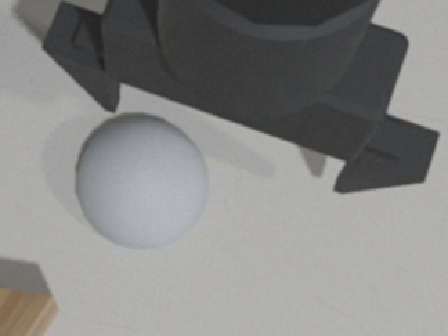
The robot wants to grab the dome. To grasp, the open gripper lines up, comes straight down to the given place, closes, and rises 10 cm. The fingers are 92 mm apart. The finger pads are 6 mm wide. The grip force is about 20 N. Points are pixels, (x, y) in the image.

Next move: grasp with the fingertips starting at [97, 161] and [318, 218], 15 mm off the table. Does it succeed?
No
